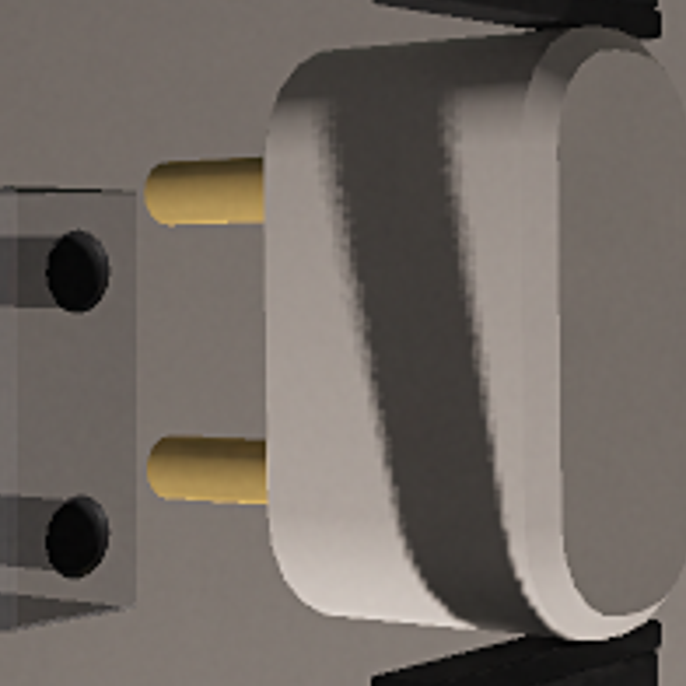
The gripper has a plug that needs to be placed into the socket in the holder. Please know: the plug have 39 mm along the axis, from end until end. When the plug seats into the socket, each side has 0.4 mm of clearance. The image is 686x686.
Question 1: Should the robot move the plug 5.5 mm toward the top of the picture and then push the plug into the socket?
Not yet. That move goes the wrong way. Move the plug 5.5 mm toward the bottom of the picture. Then slide it straight in.
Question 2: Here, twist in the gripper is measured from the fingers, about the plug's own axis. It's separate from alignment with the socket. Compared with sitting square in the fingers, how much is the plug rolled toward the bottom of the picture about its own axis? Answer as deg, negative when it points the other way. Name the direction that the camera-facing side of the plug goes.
0
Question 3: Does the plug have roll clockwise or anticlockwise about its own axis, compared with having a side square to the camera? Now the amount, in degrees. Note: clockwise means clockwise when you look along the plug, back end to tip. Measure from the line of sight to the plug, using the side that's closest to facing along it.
anticlockwise, 2°
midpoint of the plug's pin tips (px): (164, 330)
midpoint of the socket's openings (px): (78, 404)
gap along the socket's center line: 8.3 mm
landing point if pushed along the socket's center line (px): (79, 328)
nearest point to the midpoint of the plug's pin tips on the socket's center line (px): (162, 408)
